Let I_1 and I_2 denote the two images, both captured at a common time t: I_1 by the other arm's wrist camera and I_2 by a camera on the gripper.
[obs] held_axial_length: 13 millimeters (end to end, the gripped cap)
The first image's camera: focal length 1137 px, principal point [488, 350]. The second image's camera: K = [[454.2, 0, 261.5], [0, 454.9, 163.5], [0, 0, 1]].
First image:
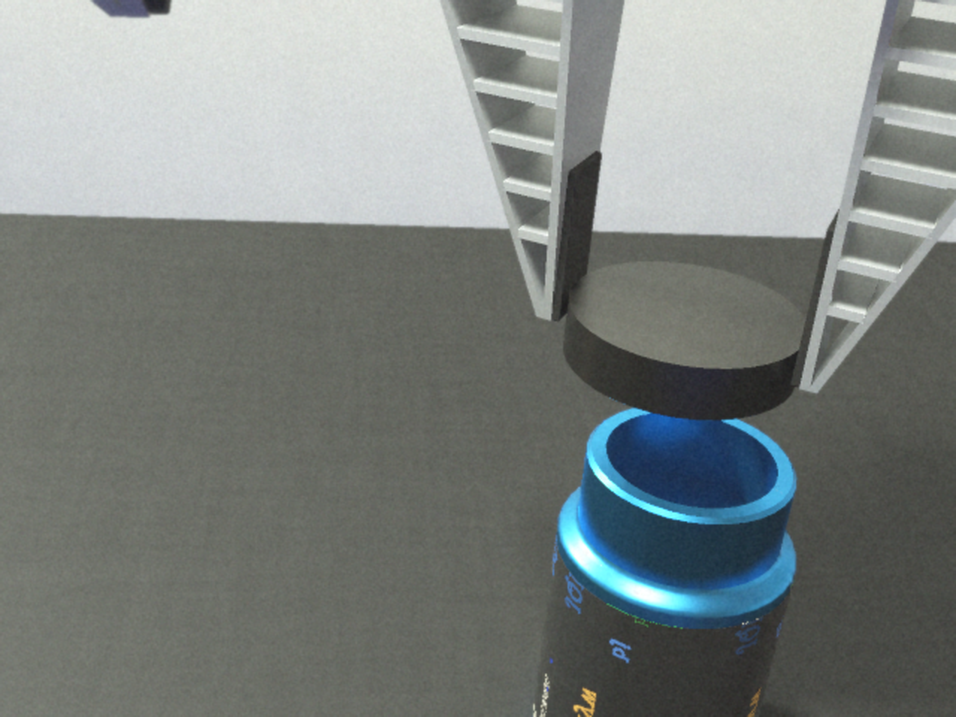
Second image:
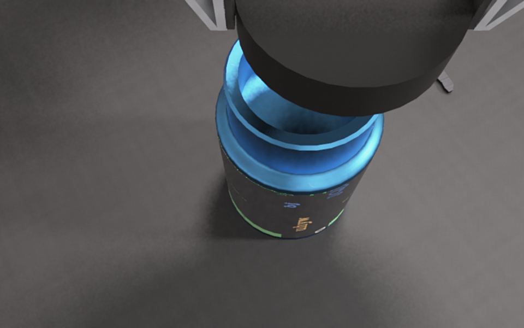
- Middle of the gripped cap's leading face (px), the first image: [678, 359]
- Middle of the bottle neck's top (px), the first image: [691, 457]
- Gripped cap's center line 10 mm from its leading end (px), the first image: [685, 320]
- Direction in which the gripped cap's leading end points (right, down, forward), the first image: [-0.08, 0.88, 0.47]
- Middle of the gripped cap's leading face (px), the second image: [343, 22]
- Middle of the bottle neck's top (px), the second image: [305, 73]
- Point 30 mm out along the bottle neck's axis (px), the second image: [316, 2]
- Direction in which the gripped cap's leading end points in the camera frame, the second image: [0.00, 0.38, 0.92]
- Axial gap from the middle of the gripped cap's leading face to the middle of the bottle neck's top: 24 mm
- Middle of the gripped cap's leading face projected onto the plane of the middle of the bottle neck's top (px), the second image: [330, 76]
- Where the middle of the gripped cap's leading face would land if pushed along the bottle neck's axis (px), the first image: [663, 446]
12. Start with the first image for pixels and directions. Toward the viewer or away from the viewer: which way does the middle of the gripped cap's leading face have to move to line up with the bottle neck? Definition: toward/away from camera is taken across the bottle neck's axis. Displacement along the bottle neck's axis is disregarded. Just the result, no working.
Toward
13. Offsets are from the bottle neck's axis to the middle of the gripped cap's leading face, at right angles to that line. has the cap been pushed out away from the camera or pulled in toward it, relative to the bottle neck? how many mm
pushed out away from the camera, 2 mm
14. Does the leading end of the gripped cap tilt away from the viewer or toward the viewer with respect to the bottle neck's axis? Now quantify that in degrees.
0°
